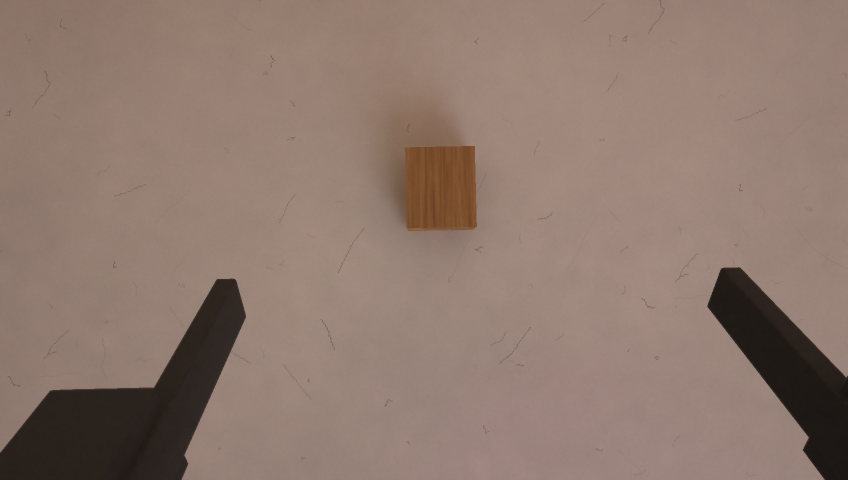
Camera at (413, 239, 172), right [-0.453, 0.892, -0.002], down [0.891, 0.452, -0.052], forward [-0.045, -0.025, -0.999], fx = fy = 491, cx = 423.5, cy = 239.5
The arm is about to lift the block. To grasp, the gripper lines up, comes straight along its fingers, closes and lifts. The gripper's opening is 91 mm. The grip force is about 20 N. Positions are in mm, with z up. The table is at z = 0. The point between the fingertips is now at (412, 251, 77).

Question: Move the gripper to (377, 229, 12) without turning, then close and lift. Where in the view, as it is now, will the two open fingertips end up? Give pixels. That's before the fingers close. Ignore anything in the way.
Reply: (306, 157) and (582, 151)

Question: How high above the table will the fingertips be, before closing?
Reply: 12 mm

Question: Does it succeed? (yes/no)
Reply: yes

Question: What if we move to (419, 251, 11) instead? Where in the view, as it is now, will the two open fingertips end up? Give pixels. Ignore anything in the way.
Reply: (307, 302) and (585, 295)

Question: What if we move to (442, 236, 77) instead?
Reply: (102, 398) and (575, 388)

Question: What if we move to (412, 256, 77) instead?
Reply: (265, 307) and (734, 296)

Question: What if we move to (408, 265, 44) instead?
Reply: (346, 297) and (695, 289)

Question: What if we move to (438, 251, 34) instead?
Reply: (256, 368) and (582, 361)

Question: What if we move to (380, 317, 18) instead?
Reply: (548, 289) and (838, 282)
